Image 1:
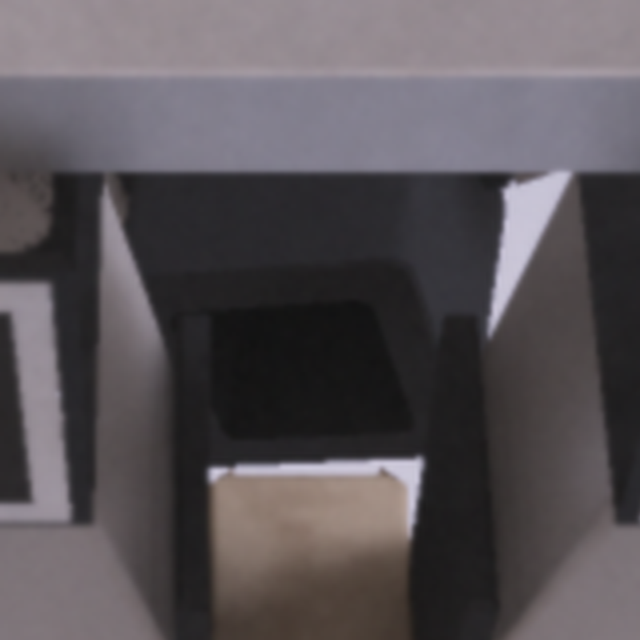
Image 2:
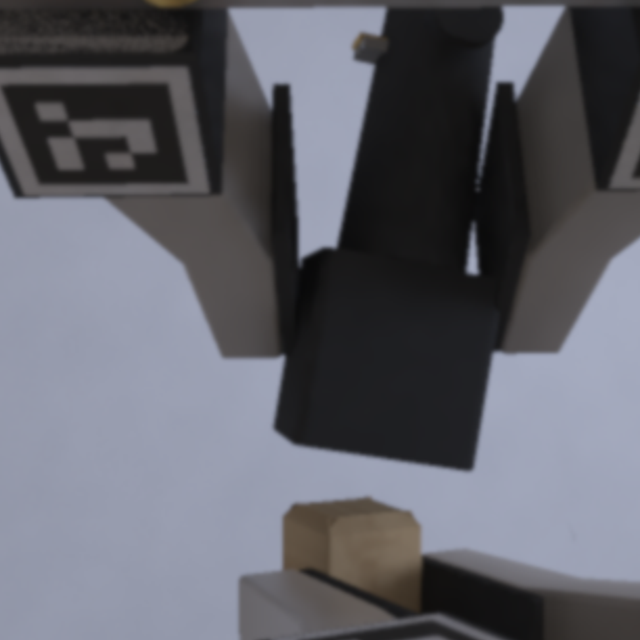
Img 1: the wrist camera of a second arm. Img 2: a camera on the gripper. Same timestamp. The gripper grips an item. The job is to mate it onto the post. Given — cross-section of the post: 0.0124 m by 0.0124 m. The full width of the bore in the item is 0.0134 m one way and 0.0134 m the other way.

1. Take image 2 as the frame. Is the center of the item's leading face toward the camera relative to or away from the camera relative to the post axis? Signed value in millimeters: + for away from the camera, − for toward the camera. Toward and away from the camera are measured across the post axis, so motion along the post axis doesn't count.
-5
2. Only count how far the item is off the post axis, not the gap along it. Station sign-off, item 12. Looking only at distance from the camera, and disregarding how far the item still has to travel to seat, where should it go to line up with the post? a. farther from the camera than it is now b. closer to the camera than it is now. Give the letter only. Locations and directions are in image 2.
a
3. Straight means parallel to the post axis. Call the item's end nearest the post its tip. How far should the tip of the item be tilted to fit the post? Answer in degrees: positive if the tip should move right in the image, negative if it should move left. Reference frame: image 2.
+9°
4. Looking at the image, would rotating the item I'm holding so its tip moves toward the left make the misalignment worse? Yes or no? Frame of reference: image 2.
Yes
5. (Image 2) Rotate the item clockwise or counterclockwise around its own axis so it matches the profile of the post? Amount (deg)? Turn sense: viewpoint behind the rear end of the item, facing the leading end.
counterclockwise, 18°
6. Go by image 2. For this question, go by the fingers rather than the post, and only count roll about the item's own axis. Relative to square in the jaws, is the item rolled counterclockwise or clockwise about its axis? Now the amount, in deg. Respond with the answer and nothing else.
counterclockwise, 9°
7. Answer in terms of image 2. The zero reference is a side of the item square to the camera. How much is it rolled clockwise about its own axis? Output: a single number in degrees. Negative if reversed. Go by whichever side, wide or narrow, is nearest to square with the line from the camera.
-12
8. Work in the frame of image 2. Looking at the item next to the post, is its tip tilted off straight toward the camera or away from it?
Its tip is tilted off toward the camera.
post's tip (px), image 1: (303, 514)
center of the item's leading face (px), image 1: (294, 374)
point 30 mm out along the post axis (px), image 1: (294, 158)
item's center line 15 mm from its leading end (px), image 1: (328, 194)
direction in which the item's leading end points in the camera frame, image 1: [-0.17, 0.89, -0.42]
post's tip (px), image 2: (351, 507)
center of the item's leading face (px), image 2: (367, 450)
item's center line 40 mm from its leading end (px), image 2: (426, 97)
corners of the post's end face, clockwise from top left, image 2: (289, 502), (369, 495), (414, 511), (330, 519)
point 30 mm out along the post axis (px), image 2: (353, 247)
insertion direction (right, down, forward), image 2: [-0.01, 1.00, 0.07]
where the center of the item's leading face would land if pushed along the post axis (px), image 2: (366, 515)
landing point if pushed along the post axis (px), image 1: (296, 469)
